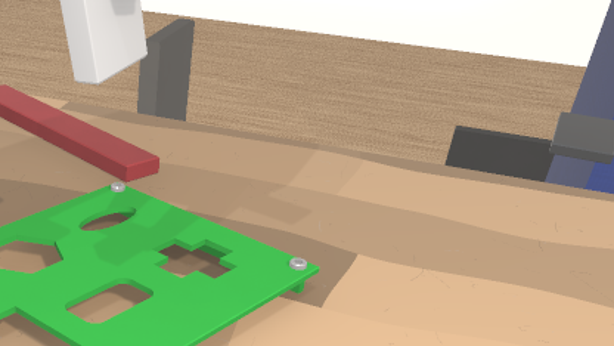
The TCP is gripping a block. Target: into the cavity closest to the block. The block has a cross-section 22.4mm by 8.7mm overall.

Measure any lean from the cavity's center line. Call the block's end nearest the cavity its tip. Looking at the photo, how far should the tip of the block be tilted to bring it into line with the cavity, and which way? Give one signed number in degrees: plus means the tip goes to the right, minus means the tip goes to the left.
-11°
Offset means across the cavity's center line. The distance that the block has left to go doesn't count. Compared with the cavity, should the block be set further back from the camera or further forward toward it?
Further forward
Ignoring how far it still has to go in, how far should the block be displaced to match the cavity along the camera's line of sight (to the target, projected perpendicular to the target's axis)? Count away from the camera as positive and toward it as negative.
-4.5 mm
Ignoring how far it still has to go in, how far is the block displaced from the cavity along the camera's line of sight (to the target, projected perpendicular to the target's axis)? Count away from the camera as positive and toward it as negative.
+4.5 mm
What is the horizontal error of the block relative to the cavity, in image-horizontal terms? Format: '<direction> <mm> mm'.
left 2.2 mm
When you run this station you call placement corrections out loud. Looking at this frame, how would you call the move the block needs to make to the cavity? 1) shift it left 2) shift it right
2
